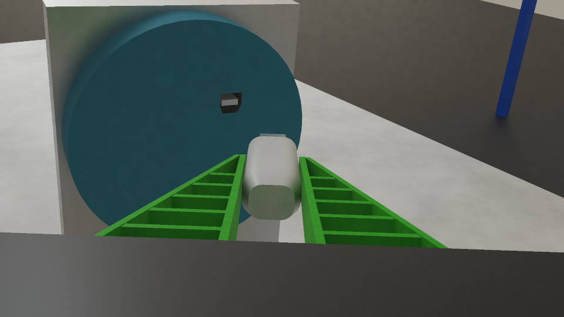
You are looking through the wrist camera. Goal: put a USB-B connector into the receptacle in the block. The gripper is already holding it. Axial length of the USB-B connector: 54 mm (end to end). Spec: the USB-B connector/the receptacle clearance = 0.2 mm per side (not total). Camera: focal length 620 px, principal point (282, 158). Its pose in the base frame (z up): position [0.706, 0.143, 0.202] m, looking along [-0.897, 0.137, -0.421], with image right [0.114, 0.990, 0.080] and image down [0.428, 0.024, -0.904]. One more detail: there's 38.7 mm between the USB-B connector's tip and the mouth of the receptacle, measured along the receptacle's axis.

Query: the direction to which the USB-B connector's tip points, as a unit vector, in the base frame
[-0.98, 0.11, -0.16]
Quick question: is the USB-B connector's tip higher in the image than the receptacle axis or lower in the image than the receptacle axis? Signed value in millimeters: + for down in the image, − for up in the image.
-0.1
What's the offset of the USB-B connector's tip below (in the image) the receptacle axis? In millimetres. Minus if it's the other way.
-0.1
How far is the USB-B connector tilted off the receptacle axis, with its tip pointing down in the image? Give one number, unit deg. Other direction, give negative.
11
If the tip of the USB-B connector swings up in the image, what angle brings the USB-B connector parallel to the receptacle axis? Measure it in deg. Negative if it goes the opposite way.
11
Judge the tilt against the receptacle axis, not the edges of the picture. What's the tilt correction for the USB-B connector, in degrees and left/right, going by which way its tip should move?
24° left
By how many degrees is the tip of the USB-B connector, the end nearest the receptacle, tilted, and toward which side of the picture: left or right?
24° to the right
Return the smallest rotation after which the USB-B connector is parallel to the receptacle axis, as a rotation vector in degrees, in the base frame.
[-3, 9, 25]
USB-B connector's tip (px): (272, 144)
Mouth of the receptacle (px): (230, 103)
